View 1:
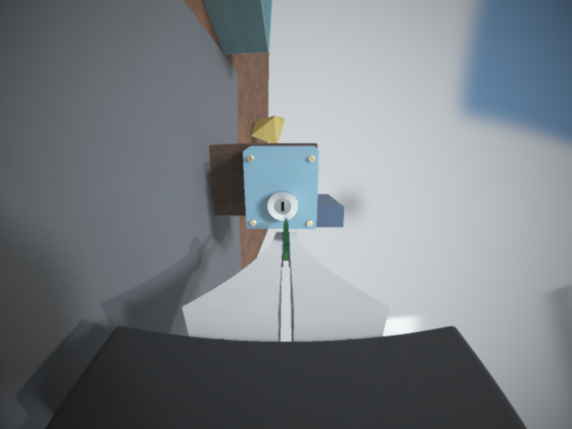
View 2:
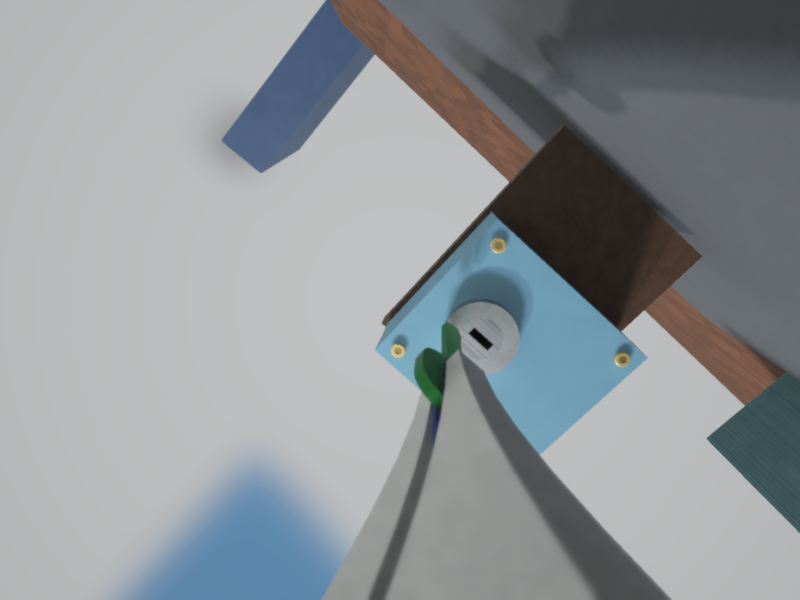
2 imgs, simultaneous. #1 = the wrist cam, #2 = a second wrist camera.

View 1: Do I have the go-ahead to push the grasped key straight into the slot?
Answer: No. Tilt the grasped key's tail end 4° away from the viewer, pivoting on its tip. Shift the grasped key 3.5 mm to the left and 8.9 mm toward the viewer. Then guide it straight in.
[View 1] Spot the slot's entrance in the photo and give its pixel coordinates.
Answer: (282, 206)
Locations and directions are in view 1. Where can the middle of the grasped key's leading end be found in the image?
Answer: (285, 219)
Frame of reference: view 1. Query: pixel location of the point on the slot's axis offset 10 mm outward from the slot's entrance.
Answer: (282, 210)
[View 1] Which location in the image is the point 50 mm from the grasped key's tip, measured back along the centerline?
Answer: (285, 245)
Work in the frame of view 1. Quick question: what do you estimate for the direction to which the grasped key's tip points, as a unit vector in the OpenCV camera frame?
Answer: [0.00, -0.29, 0.96]
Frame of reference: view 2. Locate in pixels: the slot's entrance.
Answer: (480, 339)
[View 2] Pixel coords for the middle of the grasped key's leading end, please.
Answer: (452, 328)
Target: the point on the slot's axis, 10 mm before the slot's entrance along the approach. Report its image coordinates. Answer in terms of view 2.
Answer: (482, 349)
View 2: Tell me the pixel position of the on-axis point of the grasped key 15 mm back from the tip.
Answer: (453, 347)
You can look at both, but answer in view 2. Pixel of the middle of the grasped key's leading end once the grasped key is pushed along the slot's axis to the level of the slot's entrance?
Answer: (452, 325)
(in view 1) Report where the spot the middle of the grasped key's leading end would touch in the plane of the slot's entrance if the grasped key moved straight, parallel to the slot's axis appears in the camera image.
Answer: (286, 217)
